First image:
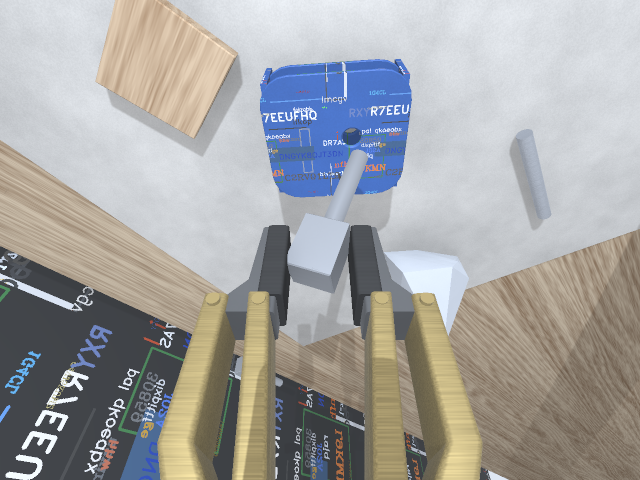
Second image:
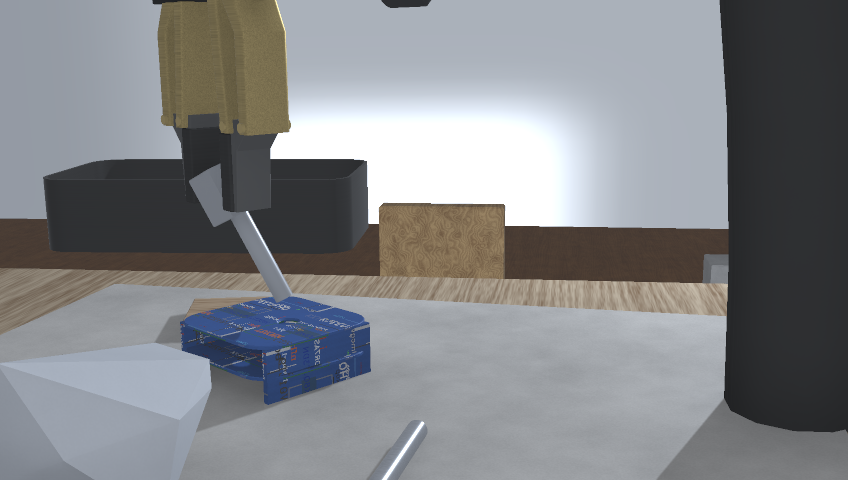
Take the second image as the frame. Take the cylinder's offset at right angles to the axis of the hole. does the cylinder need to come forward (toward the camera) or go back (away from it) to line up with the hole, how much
back, 4.7 mm
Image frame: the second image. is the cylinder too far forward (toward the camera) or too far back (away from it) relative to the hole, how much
too far forward, 4.7 mm
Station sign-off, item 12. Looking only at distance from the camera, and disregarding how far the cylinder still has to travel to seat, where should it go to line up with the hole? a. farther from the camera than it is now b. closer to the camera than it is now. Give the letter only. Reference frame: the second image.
a
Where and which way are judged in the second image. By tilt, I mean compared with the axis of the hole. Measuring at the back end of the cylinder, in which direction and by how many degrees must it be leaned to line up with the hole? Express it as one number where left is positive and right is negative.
-26°
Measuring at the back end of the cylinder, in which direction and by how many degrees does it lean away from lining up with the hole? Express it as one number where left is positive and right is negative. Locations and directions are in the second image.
+26°
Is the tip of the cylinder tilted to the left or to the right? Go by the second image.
The tip is tilted to the right.
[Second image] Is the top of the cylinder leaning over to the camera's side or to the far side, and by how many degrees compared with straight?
To the far side, 8 degrees.
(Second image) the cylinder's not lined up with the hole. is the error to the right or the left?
to the left
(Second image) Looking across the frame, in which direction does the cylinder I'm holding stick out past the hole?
To the left.
